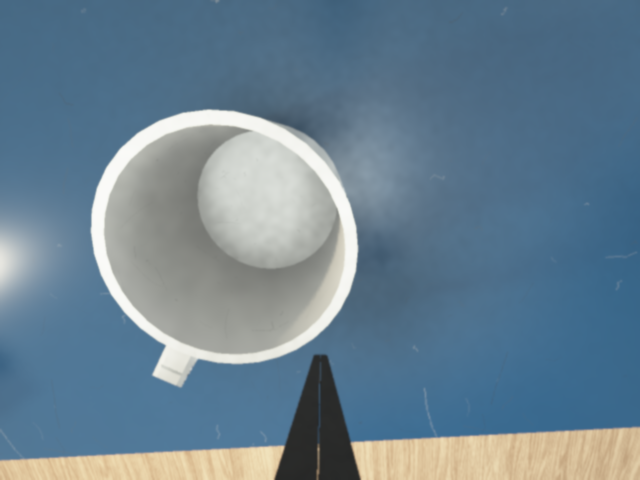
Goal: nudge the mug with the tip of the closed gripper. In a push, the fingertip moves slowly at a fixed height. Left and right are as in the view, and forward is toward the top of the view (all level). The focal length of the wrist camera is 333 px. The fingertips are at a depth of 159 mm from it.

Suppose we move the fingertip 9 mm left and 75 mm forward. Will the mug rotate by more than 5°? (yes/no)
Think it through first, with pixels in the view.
The push goes from (320, 358) to (299, 203).
In the view, it goes mostly up.
The center of mass is at (250, 228). Projected to the push's height, it's at (247, 231).
The push's line passes right of the center of mass.
Pushing up, right of the center of mass, turns it counterclockwise.
Answer: yes

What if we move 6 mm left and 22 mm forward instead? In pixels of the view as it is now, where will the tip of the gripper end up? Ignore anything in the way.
(308, 317)

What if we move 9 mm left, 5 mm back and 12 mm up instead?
(300, 384)

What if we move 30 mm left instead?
(259, 357)

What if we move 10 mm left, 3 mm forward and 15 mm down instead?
(301, 335)

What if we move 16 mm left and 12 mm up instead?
(283, 375)

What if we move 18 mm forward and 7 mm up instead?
(320, 332)
